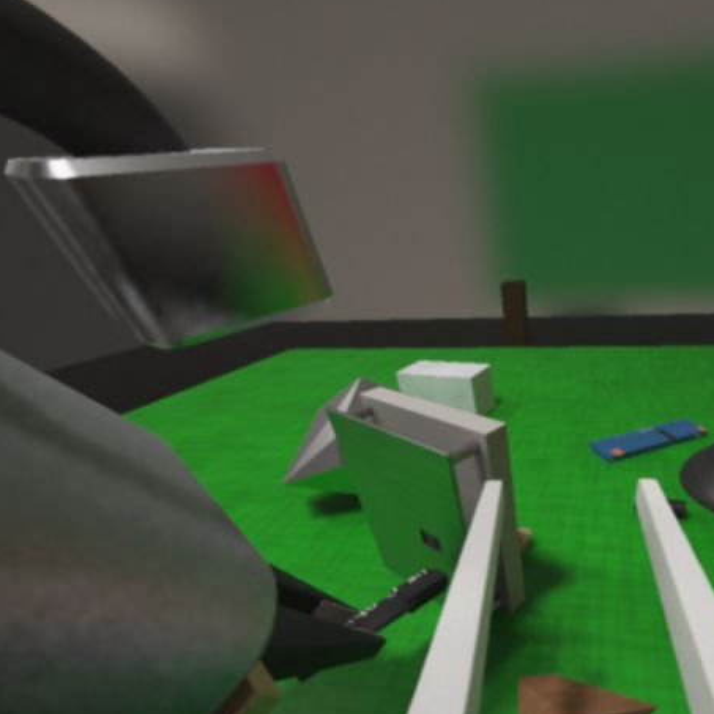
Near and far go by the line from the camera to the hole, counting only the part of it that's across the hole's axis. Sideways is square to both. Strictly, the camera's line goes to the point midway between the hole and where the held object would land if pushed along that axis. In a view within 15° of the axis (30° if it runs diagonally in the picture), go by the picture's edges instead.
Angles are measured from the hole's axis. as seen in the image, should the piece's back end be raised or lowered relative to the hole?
it should be lowered.

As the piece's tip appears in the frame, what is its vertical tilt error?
Tip tilted down

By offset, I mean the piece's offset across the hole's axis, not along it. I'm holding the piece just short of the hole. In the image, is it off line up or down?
down
